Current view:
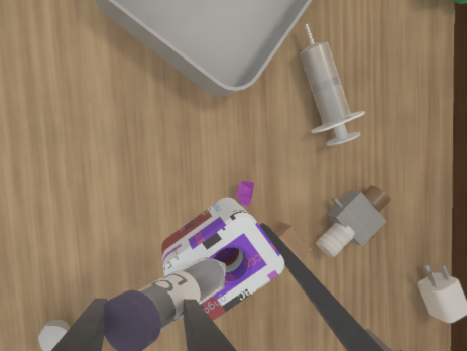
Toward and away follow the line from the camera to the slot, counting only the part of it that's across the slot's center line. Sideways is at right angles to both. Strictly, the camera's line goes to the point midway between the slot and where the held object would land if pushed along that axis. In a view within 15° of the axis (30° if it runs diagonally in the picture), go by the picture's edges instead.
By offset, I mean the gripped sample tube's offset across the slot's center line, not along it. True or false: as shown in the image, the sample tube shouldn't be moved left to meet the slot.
True

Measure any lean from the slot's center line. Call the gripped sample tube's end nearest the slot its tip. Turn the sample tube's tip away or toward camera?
toward

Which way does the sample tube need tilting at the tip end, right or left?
Left

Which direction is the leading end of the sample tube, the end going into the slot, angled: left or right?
right

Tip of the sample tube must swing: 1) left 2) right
1
